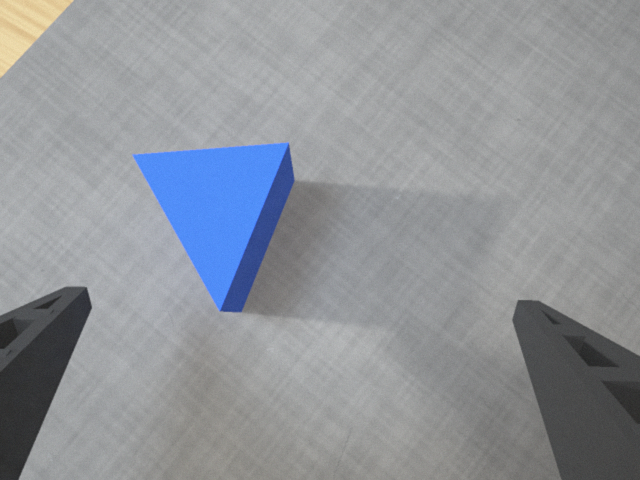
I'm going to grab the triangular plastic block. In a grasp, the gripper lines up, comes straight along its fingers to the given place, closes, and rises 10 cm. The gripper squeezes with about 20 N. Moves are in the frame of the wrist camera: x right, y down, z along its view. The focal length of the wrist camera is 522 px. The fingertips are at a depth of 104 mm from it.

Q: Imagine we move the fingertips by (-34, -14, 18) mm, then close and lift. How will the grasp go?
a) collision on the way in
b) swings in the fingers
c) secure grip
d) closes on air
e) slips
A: c
